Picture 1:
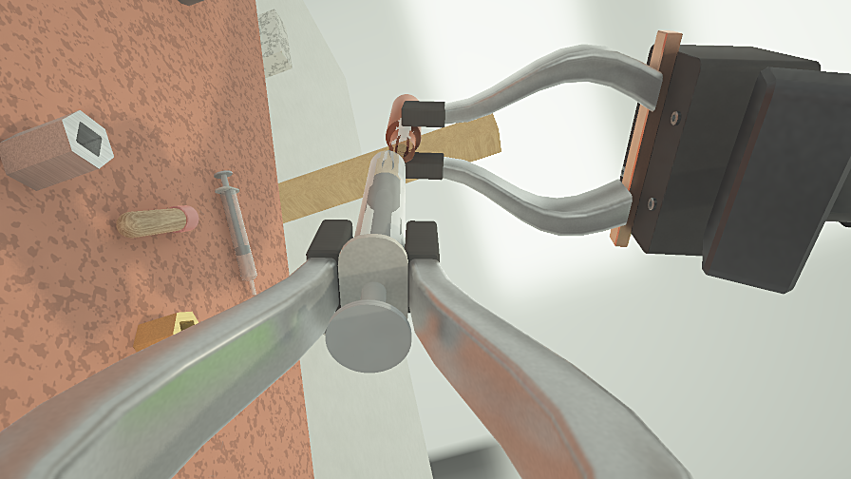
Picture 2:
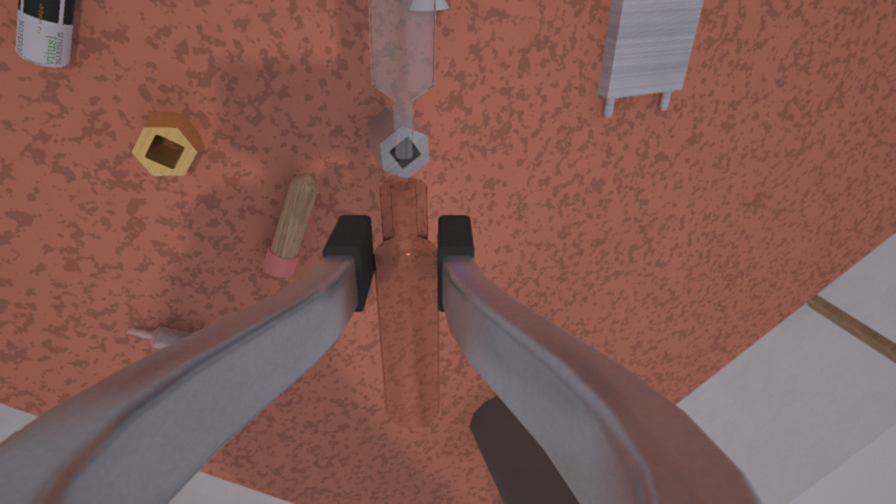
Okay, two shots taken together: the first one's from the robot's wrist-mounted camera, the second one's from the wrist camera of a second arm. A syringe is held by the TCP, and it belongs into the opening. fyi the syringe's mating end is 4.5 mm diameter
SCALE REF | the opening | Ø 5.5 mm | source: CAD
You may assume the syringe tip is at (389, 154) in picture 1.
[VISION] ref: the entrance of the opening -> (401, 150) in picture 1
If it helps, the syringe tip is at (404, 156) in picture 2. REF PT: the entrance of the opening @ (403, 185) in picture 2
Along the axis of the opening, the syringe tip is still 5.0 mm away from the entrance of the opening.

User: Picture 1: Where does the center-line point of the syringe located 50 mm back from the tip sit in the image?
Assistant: (383, 206)

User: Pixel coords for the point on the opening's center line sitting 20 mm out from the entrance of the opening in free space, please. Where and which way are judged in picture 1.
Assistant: (399, 169)

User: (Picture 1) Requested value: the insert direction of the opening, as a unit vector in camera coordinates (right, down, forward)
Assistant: [0.00, -0.47, 0.88]

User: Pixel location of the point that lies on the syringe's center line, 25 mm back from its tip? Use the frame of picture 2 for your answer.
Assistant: (402, 33)

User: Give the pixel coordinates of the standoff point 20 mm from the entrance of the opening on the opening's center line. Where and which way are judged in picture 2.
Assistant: (399, 90)

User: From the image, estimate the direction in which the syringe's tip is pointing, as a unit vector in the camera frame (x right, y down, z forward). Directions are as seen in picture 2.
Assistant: [-0.03, 0.86, 0.51]

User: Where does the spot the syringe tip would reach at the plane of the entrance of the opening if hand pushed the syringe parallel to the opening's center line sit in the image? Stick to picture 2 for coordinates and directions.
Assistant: (404, 177)

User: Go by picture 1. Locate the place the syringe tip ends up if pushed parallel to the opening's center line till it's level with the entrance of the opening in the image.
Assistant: (389, 150)

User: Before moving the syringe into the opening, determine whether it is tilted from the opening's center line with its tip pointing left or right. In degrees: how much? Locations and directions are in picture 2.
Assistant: Left, 1.7°

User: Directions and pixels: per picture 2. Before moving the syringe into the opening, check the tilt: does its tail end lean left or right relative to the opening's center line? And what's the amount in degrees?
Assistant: Right, 1.7°

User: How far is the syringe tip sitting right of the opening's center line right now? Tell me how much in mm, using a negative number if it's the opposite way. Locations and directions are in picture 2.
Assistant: 0.4

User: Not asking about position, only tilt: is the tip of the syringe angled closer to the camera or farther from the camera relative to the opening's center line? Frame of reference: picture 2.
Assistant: Farther

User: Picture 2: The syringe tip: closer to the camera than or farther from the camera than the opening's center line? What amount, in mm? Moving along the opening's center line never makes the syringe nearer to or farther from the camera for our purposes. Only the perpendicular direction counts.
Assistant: Farther, 4.7 mm

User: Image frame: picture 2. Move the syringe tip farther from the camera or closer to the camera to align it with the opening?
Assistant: Closer

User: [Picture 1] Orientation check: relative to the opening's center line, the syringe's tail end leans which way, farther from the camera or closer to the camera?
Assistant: Closer

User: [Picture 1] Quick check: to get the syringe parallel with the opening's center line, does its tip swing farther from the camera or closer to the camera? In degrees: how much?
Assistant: Closer, 2.1°
